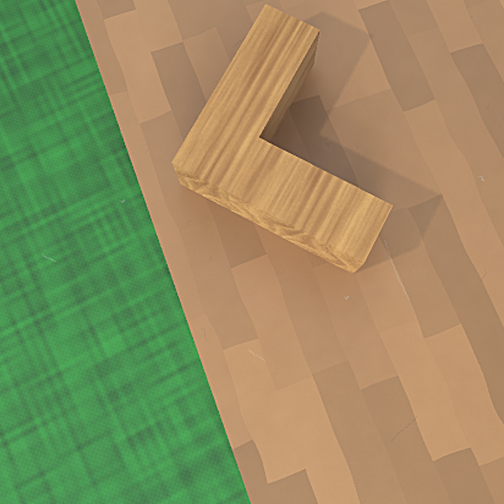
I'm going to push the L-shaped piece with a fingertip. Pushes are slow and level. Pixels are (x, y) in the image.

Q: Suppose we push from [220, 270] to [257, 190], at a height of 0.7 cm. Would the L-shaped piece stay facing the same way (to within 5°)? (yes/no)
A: yes
